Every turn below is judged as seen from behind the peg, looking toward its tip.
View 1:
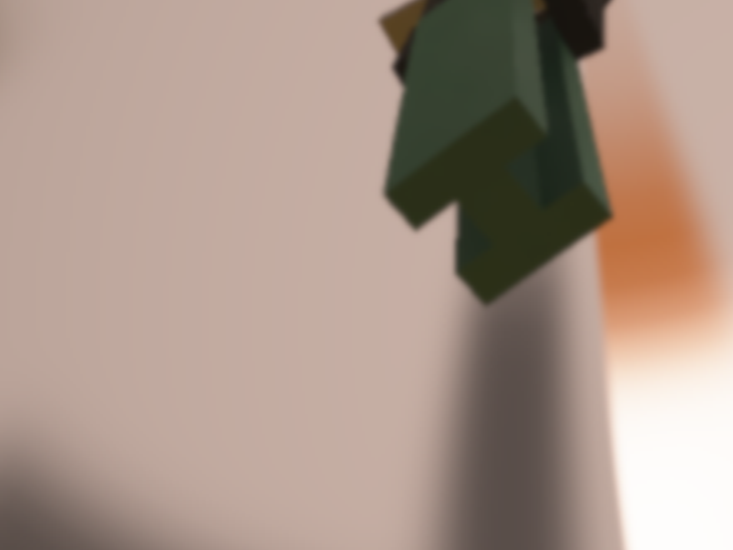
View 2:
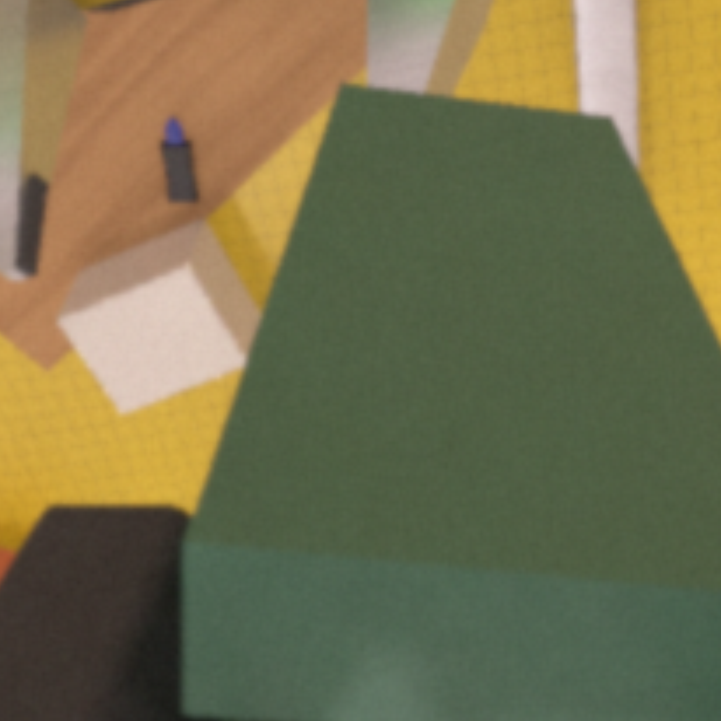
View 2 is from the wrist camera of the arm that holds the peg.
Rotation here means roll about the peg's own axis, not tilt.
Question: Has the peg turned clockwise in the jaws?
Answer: yes
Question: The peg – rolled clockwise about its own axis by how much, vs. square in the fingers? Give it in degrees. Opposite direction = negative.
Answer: 8.2
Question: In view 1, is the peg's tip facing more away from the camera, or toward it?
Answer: toward
